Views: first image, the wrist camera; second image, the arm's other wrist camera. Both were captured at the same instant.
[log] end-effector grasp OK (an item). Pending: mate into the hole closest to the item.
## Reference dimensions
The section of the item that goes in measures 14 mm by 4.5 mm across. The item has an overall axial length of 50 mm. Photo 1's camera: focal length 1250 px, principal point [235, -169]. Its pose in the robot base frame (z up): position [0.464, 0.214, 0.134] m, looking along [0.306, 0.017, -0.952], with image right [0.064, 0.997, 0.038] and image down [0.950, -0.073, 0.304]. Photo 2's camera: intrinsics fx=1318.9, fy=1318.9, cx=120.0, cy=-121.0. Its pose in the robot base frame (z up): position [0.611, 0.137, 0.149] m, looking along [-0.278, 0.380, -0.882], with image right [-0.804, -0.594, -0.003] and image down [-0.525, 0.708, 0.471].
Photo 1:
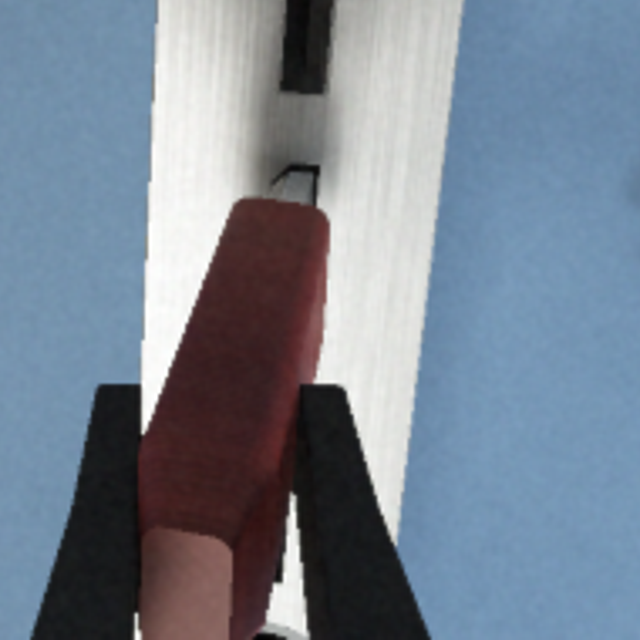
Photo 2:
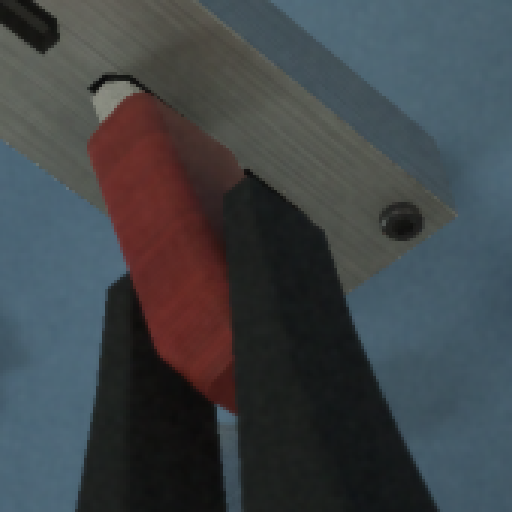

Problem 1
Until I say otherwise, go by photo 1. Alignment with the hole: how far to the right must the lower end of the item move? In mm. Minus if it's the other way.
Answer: 0.2

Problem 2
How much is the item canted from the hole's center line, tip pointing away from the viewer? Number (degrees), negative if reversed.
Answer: 6

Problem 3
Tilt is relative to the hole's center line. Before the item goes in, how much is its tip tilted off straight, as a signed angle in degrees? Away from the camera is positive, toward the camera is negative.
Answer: +6°

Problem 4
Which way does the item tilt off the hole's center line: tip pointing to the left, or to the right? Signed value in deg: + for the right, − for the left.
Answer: 13

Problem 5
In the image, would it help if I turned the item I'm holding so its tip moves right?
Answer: No

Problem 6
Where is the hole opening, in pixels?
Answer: [291, 222]

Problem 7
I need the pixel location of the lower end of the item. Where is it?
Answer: [290, 228]

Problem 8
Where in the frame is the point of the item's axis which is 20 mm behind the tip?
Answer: [258, 340]

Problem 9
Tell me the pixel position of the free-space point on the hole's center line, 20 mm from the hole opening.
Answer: [308, 349]

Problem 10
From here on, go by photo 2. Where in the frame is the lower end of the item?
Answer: [144, 112]

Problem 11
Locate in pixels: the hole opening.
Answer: [144, 109]

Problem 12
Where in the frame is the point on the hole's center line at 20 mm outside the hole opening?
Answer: [146, 220]

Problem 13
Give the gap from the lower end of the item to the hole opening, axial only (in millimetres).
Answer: 1.0

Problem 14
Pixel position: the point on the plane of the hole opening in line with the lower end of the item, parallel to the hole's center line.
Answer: [144, 108]

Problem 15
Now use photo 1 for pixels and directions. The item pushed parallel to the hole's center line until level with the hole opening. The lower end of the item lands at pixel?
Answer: [289, 223]
